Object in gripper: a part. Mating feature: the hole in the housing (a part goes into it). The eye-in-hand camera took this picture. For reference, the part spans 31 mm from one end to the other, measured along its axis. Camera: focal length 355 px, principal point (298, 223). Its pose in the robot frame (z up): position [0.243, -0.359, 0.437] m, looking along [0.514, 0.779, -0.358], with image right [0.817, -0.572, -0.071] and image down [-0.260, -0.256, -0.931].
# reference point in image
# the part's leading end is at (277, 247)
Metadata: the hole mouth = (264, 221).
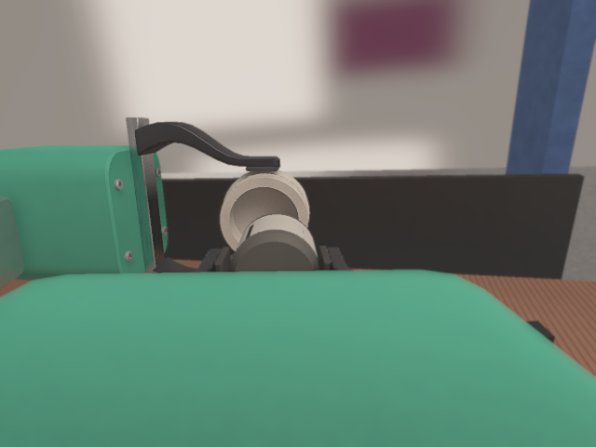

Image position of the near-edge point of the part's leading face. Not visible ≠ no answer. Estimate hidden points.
(282, 217)
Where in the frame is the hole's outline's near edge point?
(269, 187)
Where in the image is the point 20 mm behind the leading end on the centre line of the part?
(275, 266)
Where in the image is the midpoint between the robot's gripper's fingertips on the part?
(275, 267)
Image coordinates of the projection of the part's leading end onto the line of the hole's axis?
(259, 240)
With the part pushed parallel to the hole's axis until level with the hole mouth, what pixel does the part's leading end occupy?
(278, 227)
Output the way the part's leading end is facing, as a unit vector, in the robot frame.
[0.54, 0.84, -0.11]
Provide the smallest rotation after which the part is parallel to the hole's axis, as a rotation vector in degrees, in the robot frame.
[1, -1, 0]
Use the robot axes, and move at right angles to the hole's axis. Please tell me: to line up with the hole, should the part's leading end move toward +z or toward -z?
+z
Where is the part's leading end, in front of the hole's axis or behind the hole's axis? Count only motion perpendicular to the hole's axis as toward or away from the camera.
Behind
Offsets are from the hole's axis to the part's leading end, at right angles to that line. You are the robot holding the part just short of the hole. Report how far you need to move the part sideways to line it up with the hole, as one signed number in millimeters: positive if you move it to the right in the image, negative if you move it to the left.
-7.0 mm
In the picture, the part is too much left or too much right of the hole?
Too much right
